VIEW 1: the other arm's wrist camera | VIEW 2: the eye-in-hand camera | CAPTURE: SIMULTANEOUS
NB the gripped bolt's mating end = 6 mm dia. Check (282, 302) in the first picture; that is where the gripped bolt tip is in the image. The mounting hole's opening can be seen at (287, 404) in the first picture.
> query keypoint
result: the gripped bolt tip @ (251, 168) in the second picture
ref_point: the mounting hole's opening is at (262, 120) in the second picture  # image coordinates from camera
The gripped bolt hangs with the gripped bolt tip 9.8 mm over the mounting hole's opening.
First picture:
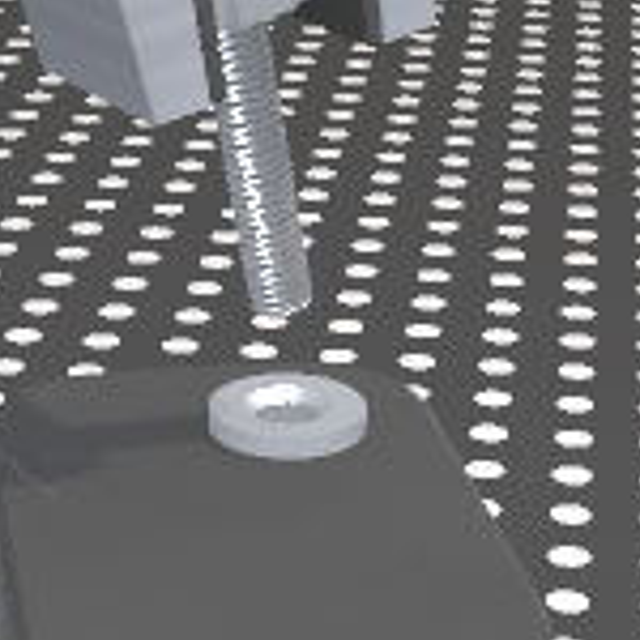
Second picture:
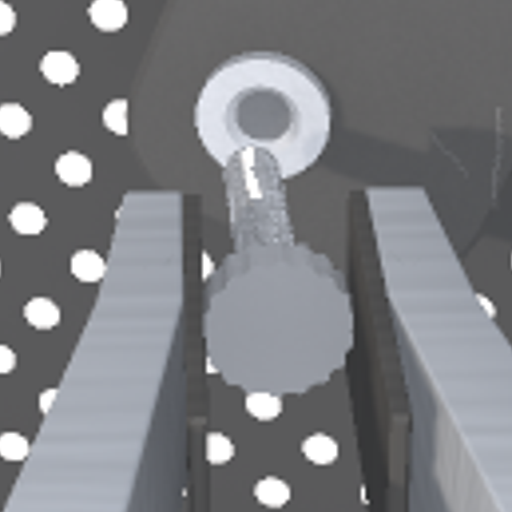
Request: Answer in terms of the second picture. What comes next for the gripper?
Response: Swing the gripped bolt's back end 11° left and 3° away from the camera, pivoting on its tip. Move the gripped bolt 1 mm towards the camera. Then push it straight in.
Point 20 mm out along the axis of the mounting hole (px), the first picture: (288, 198)
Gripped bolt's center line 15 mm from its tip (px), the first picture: (255, 150)
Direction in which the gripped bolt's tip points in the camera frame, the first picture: [0.12, 0.75, 0.65]
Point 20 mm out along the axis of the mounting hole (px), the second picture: (239, 205)
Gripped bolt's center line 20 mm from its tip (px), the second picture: (267, 261)
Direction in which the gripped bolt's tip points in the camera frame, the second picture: [-0.03, -0.40, 0.92]
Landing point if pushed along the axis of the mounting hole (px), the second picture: (262, 128)
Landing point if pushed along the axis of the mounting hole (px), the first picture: (281, 401)
